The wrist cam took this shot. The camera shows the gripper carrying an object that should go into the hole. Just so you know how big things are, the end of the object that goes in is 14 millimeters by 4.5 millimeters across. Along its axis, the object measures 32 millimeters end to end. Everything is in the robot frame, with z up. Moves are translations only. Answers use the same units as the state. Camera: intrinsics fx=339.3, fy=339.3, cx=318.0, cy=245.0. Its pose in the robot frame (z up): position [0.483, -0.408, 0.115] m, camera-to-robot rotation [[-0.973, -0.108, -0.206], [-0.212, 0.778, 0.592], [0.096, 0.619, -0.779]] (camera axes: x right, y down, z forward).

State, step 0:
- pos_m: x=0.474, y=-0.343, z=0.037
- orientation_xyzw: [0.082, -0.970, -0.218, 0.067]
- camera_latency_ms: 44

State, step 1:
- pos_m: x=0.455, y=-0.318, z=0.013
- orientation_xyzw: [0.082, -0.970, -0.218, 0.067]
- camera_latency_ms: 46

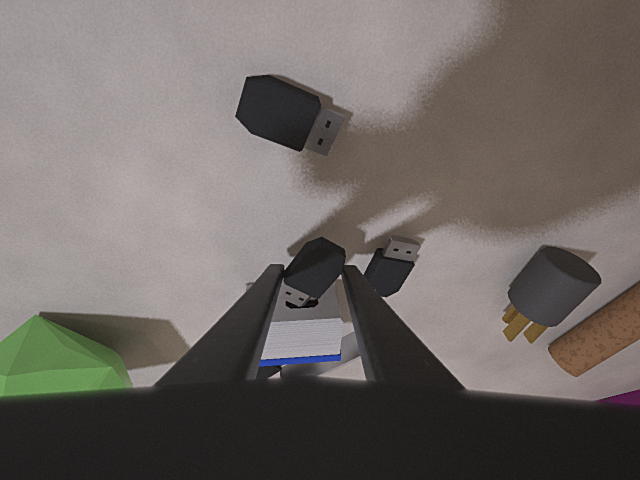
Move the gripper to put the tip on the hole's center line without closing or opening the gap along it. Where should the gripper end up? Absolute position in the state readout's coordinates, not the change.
x=0.450, y=-0.319, z=0.012
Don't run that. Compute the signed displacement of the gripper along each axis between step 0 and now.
x=-0.019, y=0.025, z=-0.024
